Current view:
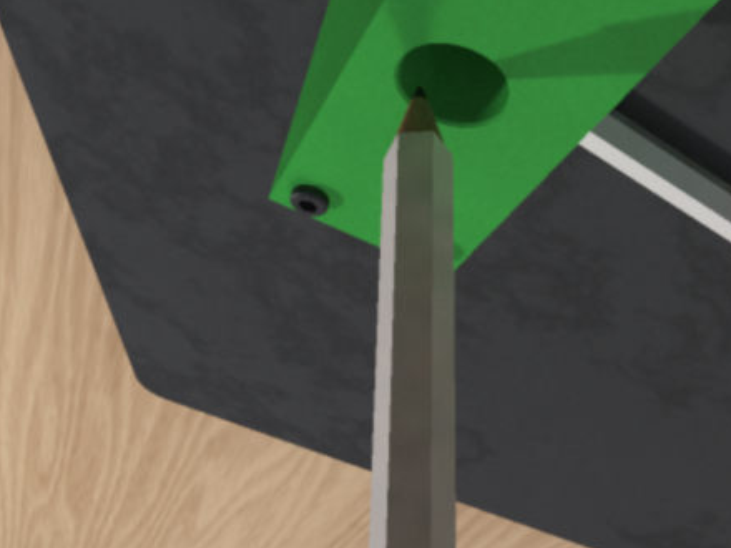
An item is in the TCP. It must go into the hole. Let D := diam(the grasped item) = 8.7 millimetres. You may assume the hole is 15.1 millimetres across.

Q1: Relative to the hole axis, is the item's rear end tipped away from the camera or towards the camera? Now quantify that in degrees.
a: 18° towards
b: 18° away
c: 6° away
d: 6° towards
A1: a
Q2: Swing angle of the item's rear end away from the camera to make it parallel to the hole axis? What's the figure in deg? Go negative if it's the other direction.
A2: +18
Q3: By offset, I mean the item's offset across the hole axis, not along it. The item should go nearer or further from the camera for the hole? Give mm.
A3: Nearer, 0.8 mm.
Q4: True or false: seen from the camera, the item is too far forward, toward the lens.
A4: False
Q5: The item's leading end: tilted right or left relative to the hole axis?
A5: Left
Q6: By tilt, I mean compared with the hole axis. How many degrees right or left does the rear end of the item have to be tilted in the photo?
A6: 9° left.
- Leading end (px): [419, 89]
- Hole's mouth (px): [452, 87]
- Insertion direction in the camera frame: [0.22, -0.93, 0.29]
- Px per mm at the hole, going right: 7.6
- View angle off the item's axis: 36°
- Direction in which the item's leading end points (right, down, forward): [0.01, -0.84, 0.54]
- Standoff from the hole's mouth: 1.2 mm
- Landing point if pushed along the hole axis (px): [421, 81]
